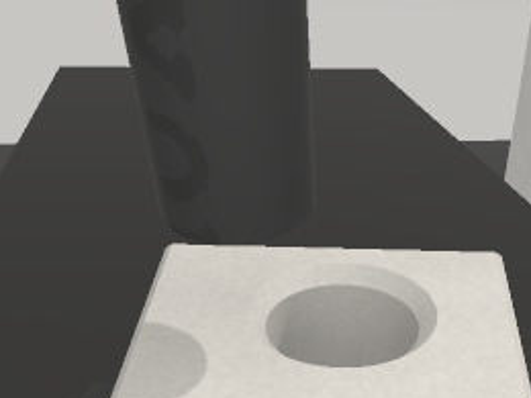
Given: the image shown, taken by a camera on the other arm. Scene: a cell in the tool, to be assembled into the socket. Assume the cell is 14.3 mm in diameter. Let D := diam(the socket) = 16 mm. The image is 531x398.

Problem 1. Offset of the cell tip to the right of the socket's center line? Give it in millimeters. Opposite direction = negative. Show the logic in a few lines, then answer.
Leading end at x=238, y=205, socket at x=342, y=311
Gap along the axis ≈ 11.5 mm
Pushed straight in, it lands at x=246, y=313
Its miss has a component of 96.0 px to the left
Scale that way ≈ 9.77 px/mm
Offset = 96.0 / 9.77 = 9.8 mm
Answer: -9.8

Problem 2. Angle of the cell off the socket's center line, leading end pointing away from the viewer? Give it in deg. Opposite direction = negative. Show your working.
If it were straight, the cell would be seen about 65° from end-on
It's seen about 61° from end-on
Its tail end leans 65 - 61 = 4° toward the viewer, so its leading end points away from the viewer
Answer: 4

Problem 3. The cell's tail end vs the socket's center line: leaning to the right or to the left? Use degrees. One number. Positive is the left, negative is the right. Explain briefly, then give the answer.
Leading end at x=238, y=205
10 mm back along its center line: x=224, y=93
If it were straight, that would be at x=230, y=89
The difference has a component of 5.4 px to the left
At about 12.13 px/mm, that's 5.4 / 12.13 = 0.4 mm
Its tail end leans asin(0.4 / 10) = 2° that way, so its leading end points to the right
Answer: 2

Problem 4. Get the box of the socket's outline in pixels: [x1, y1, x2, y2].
[264, 271, 420, 356]

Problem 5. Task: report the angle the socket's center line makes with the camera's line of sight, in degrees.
58 deg

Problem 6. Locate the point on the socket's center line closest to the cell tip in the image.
x=345, y=203

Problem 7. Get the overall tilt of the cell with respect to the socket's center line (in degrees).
5 deg
